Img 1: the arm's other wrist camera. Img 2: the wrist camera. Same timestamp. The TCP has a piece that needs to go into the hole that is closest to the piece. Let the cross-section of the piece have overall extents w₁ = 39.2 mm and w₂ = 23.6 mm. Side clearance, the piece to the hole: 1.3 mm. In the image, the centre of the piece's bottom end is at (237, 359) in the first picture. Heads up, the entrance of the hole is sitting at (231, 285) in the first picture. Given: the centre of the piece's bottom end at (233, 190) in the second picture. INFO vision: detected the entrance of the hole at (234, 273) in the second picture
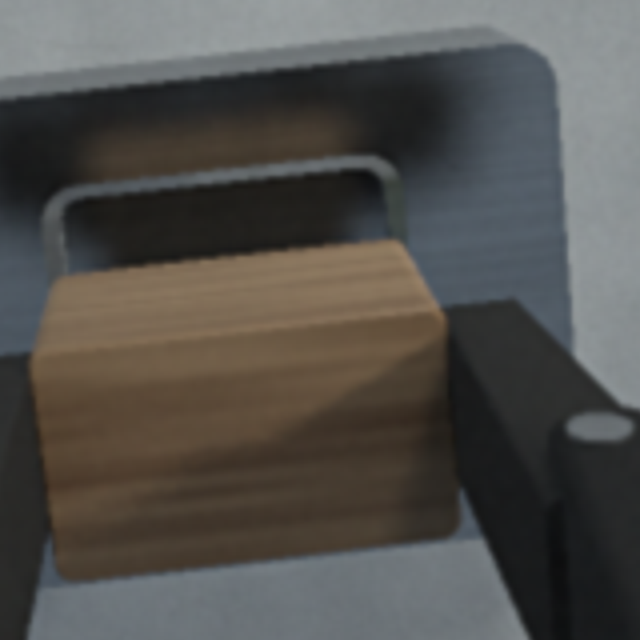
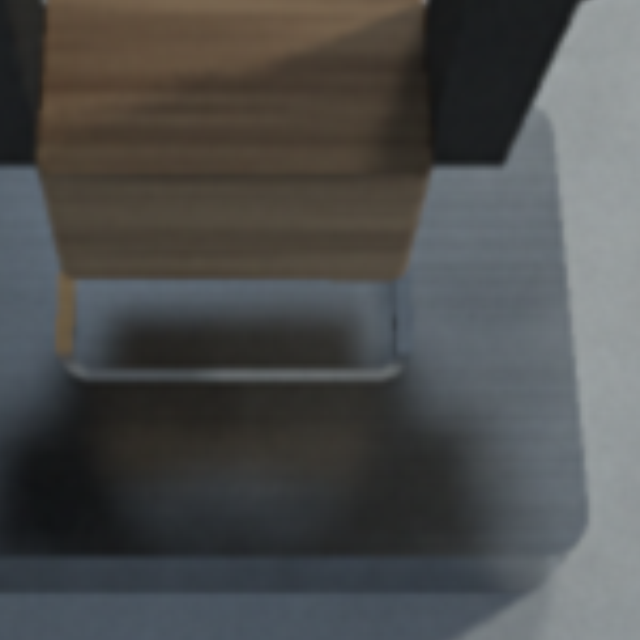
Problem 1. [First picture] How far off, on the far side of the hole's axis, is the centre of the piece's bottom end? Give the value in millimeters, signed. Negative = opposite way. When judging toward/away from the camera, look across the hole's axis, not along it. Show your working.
The first picture: leading end at (237, 359), hole at (231, 285)
The second picture: leading end at (233, 190), hole at (234, 273)
Let g be the gap along the axis, d the offset away from the first picture's camera, and s the offset to the right in the first picture
s ≈ -0.1 mm
In the first picture it looks 8.1 mm out along the axis: 0.31 g + 0.95 d = 8.1
In the second picture it looks 9.5 mm out along the axis: 0.46 g - 0.89 d = 9.5
Solving: g = 22.8 mm, d = 1.1 mm
Answer: 1.1

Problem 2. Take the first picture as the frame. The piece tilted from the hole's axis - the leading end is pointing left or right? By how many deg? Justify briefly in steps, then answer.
Leading end at (237, 359)
20 mm back along its center line: (247, 435)
If it were straight, that would be at (246, 435)
The difference has a component of 1.2 px right
At about 10.42 px/mm, that's 1.2 / 10.42 = 0.1 mm
Its tail end leans asin(0.1 / 20) = 0° that way
Answer: 0 degrees

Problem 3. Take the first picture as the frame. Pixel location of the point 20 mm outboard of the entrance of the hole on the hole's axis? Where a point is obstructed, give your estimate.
(237, 341)

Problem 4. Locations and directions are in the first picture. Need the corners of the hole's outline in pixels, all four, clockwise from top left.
(54, 204), (385, 167), (403, 365), (79, 401)

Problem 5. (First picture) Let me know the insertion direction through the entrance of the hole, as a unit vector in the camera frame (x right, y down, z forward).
[-0.03, -0.17, 0.99]

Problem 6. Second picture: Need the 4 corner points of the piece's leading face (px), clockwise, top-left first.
(70, 105), (396, 107), (404, 279), (62, 278)

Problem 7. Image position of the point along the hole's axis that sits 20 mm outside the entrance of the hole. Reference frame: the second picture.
(234, 195)

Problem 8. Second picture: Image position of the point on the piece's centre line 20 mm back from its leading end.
(234, 91)

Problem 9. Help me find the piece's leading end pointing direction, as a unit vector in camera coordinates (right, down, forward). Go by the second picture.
[-0.01, 0.36, 0.93]

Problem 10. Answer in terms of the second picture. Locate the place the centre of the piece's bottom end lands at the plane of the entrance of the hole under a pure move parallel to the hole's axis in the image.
(233, 280)

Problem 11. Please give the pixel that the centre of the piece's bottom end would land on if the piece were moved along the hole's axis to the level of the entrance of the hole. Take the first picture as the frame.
(230, 293)
